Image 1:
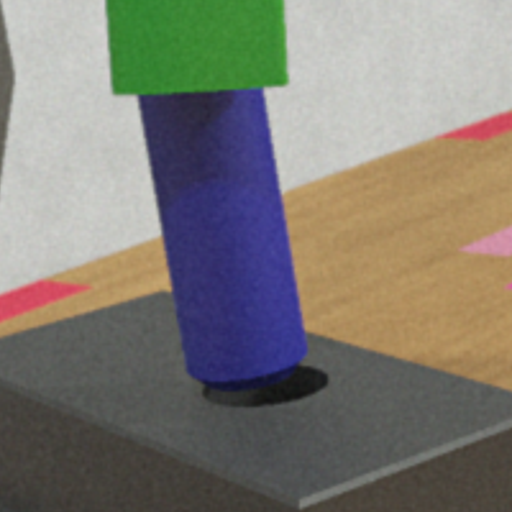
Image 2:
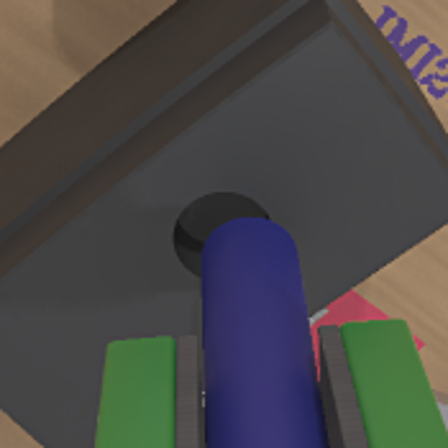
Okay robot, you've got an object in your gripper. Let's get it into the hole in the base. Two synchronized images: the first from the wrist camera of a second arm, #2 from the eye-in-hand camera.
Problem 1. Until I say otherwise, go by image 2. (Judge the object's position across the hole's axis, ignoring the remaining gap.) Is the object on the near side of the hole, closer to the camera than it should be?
No
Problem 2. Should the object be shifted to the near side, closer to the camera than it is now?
Yes
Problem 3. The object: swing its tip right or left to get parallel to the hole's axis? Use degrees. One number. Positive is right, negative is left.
0
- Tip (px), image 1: (249, 375)
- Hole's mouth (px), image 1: (265, 385)
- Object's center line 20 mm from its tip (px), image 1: (221, 211)
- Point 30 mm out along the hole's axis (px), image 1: (238, 139)
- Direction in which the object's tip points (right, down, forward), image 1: [0.16, 0.97, 0.20]
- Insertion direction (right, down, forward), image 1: [0.10, 0.97, 0.20]
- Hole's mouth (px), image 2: (223, 238)
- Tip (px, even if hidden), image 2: (248, 253)
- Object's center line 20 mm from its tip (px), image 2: (255, 325)
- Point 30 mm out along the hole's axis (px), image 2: (230, 336)
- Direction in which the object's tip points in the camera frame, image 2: [-0.04, -0.67, 0.74]
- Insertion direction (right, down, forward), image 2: [-0.04, -0.63, 0.78]
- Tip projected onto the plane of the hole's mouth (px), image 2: (248, 246)
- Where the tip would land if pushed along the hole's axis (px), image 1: (252, 396)
